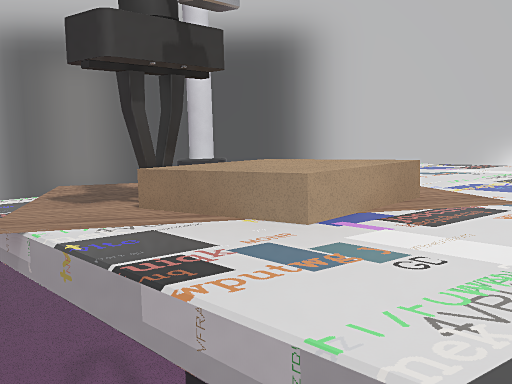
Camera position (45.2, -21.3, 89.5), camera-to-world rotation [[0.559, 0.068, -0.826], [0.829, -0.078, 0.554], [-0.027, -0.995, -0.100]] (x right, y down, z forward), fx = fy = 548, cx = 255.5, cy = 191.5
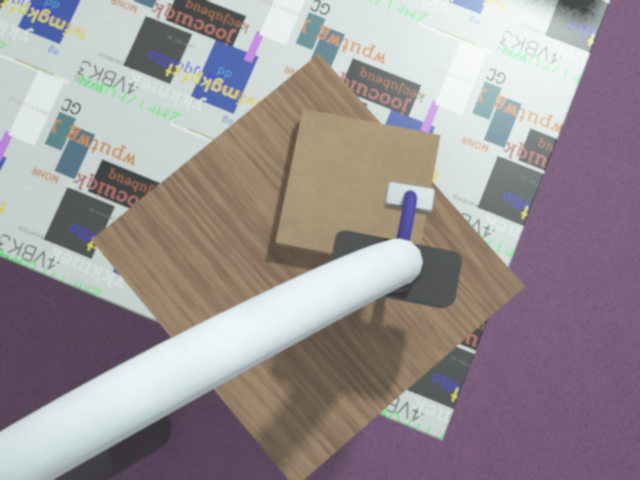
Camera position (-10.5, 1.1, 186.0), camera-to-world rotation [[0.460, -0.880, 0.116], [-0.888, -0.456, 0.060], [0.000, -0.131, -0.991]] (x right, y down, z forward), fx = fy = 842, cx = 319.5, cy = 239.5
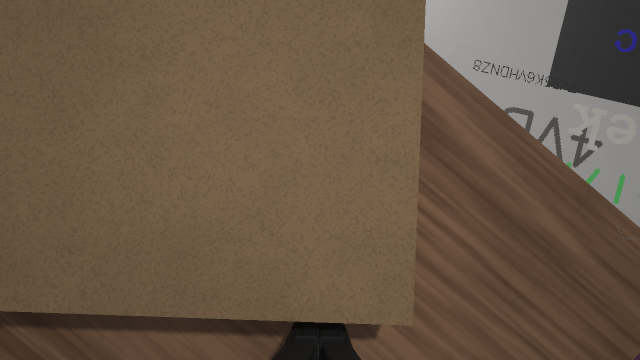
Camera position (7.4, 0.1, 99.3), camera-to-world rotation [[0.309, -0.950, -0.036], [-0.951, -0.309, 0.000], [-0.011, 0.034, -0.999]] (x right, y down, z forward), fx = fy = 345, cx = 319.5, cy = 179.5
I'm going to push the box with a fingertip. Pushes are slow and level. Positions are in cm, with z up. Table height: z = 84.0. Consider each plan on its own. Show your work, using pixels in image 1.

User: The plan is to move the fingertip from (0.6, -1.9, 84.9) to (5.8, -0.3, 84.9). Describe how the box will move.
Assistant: Center of mass: (282, 183)
Path: (156, 192) to (200, 195)
Looking along the push, its line passes 5.1 cm right of the center of mass.
Pushing on the right turns it counterclockwise.
Answer: It slides, and turns counterclockwise by about 10° (seen from above).

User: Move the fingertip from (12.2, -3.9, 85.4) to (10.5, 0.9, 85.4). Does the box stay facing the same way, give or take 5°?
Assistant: Center of mass: (282, 183)
Path: (198, 200) to (243, 192)
The line of the push goes through the center of mass.
That leaves almost no lever to turn it.
Answer: Yes

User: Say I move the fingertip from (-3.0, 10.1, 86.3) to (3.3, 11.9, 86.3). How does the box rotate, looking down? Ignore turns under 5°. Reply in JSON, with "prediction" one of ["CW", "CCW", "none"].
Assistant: Center of mass: (282, 183)
Path: (248, 168) to (298, 169)
Looking along the push, its line passes 7.3 cm left of the center of mass.
Pushing on the left turns it clockwise.
Answer: {"prediction": "CW"}

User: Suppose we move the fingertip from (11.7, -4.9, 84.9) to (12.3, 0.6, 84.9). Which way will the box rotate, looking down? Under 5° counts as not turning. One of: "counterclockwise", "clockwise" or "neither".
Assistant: Center of mass: (282, 183)
Path: (183, 207) to (254, 201)
Looking along the push, its line passes 4.2 cm right of the center of mass.
Pushing on the right turns it counterclockwise.
Answer: counterclockwise

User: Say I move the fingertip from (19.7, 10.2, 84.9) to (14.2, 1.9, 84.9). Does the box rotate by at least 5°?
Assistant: Center of mass: (282, 183)
Path: (423, 198) to (283, 202)
Looking along the push, its line passes 6.8 cm left of the center of mass.
Pushing on the left turns it clockwise.
Answer: Yes.
